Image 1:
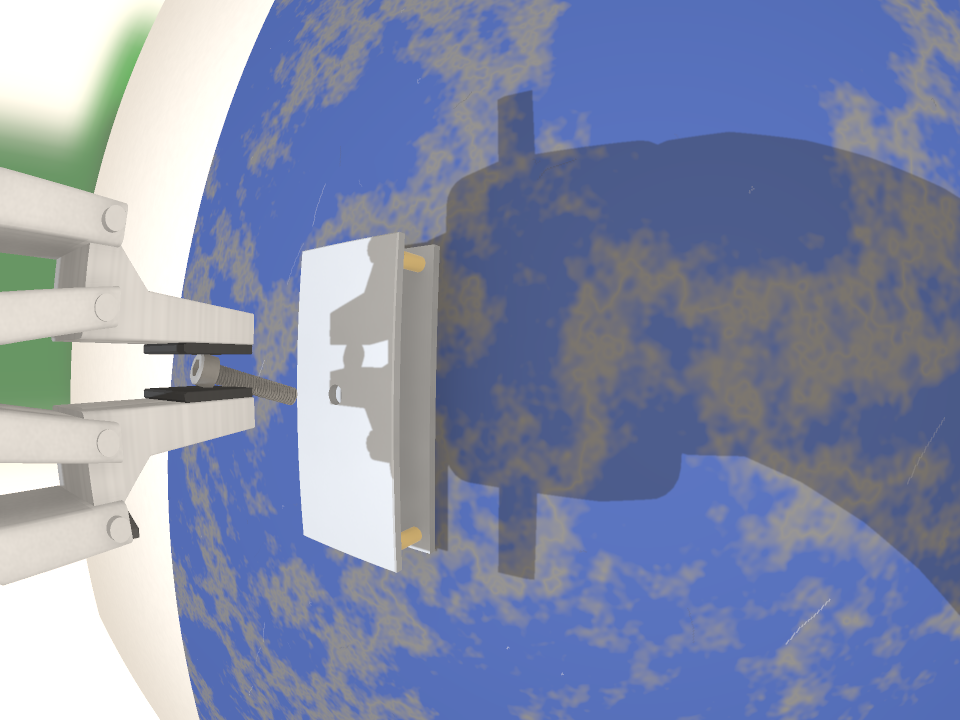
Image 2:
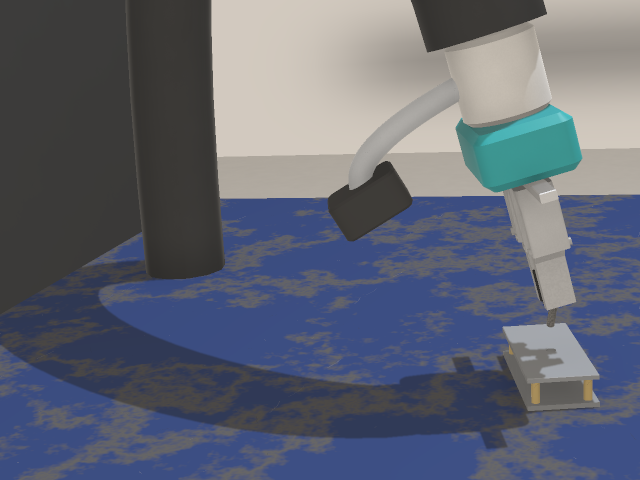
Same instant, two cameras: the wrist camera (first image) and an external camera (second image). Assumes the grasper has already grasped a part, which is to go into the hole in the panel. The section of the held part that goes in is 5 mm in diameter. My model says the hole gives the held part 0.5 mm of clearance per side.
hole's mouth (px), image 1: [335, 394]
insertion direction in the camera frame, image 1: [0.48, 0.00, 0.88]
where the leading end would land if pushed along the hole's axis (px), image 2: [550, 350]
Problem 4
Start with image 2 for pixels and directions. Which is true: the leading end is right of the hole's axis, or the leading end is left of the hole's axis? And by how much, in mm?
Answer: 0 mm
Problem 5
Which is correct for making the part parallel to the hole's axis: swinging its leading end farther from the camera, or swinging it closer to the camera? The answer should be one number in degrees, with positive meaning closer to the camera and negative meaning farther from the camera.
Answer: 14.7
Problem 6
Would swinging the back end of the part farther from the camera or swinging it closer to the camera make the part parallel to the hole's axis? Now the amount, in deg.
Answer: farther, 14.7 deg
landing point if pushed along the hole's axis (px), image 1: [335, 393]
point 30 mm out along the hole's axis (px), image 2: [550, 302]
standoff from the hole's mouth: 16 mm
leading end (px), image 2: [550, 325]
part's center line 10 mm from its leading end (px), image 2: [552, 311]
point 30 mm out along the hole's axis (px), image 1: [248, 401]
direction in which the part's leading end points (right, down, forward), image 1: [0.54, 0.28, 0.80]
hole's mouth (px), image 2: [551, 350]
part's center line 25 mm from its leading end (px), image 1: [209, 371]
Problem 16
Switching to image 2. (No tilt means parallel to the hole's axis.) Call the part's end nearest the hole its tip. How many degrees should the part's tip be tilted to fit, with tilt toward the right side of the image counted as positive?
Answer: 8.4°
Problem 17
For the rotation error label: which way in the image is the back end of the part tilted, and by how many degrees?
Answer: Right, 8.4°
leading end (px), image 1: [292, 396]
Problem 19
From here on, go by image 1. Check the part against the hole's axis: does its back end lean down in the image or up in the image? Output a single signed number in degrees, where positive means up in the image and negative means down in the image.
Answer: 16.4
